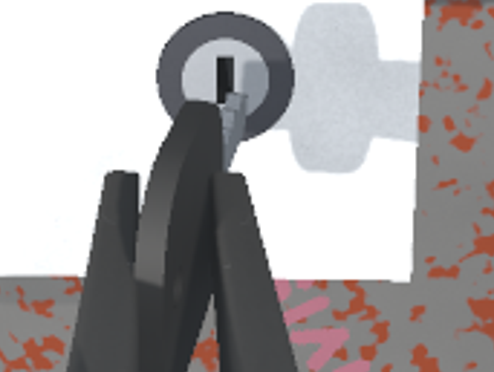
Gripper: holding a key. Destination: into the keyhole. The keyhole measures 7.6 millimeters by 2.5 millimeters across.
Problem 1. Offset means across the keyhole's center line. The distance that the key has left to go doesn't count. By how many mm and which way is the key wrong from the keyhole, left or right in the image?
1.7 mm right
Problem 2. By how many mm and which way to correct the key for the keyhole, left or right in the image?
1.7 mm left
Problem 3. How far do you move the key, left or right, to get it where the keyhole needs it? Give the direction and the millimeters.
1.7 mm left
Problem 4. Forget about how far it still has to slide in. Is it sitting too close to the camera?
No
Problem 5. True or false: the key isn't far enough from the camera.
False
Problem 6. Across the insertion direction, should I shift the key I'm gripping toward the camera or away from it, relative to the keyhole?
I should shift it toward the camera.
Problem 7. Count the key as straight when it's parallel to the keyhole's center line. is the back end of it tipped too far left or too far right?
left
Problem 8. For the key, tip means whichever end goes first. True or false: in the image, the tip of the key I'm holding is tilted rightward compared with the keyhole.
True
